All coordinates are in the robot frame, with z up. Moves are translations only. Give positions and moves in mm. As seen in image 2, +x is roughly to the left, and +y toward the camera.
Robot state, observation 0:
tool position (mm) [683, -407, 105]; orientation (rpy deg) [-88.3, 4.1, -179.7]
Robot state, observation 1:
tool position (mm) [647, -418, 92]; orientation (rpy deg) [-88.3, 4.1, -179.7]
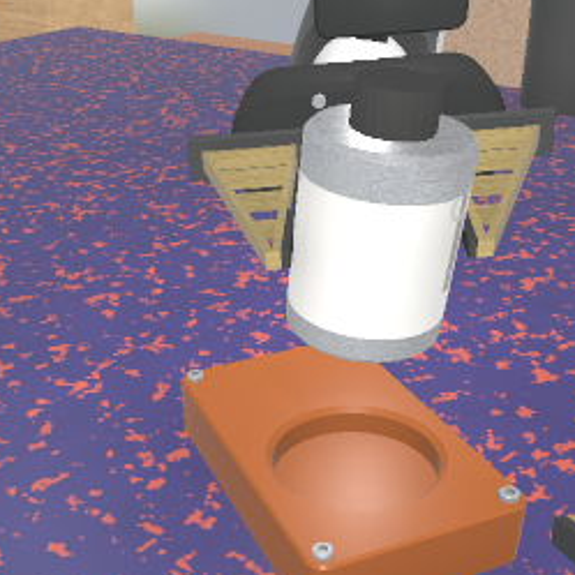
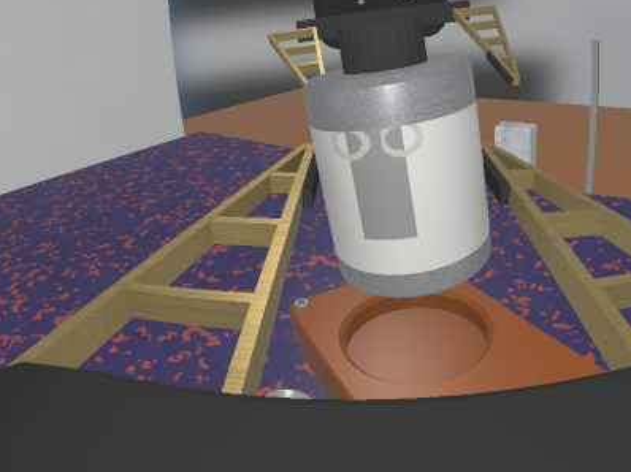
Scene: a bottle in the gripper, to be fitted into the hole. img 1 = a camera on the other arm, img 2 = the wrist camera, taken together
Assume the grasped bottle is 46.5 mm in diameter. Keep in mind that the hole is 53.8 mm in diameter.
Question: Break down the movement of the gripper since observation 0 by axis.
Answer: [-36, -11, -13]
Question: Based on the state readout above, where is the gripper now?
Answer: [647, -418, 92]
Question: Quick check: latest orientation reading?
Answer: [-88.3, 4.1, -179.7]
